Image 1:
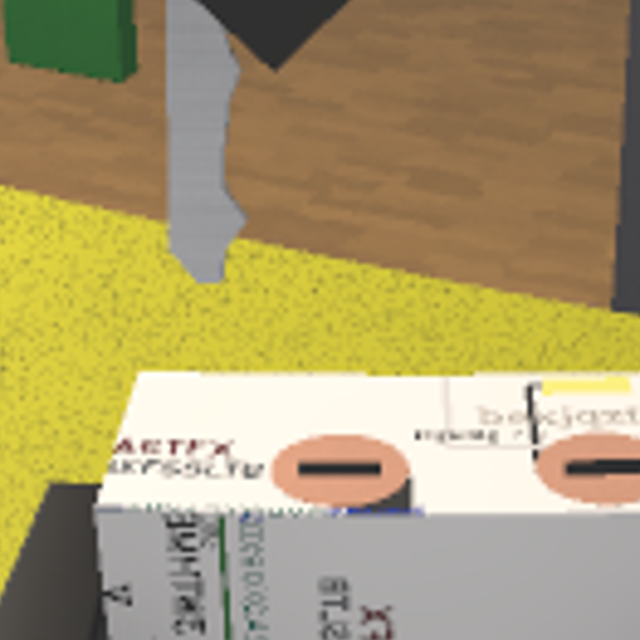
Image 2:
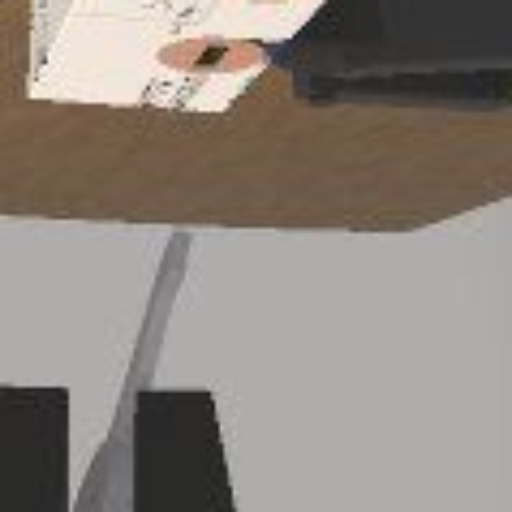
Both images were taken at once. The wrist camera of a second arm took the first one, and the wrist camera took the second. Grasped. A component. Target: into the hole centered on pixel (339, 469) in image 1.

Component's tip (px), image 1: x=210, y=280
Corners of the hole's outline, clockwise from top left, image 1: x=299, y=461, x=381, y=462, x=381, y=477, x=297, y=476
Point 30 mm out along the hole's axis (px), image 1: x=333, y=179
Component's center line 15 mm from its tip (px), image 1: x=208, y=116
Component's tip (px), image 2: x=182, y=233
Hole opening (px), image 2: x=211, y=56
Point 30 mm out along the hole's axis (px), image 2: x=212, y=299
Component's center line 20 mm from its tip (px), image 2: x=138, y=384
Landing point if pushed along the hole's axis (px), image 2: x=182, y=84
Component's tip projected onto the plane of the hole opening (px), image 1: x=220, y=463
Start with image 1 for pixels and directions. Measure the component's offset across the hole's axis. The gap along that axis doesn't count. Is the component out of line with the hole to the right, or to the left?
left
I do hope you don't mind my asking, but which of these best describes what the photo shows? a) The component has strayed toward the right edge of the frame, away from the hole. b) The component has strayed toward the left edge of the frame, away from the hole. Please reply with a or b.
b
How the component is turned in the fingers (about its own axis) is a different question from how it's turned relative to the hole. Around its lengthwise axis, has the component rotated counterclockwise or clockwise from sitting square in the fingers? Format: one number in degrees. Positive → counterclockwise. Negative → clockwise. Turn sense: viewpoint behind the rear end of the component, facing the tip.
-12
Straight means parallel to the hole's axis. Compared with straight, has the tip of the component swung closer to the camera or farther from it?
closer
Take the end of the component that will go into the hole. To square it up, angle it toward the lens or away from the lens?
Away from the lens
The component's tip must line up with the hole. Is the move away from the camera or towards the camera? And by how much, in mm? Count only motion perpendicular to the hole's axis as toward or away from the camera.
1.8 mm towards
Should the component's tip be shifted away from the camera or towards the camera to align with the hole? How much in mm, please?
1.8 mm towards
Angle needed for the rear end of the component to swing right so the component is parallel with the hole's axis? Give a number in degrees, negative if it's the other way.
-1
